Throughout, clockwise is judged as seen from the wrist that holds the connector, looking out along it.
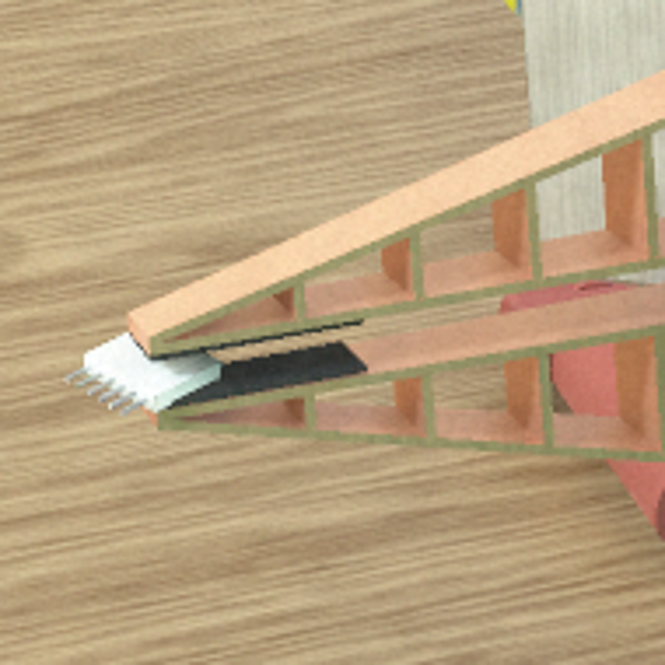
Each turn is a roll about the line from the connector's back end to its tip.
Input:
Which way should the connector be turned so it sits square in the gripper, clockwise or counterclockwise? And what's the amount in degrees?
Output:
clockwise, 19°
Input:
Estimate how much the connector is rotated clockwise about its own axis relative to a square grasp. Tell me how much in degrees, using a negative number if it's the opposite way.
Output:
-19
